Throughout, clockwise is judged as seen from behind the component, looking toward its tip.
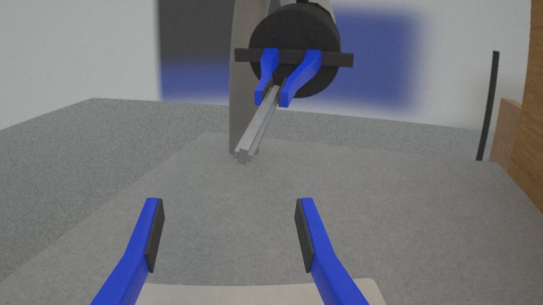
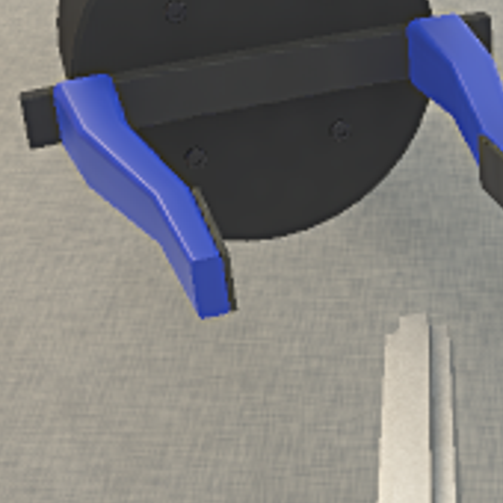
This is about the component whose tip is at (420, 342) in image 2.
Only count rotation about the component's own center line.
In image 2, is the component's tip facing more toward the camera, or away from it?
Away
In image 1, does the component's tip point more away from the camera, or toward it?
Toward
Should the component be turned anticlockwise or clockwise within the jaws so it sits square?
Clockwise
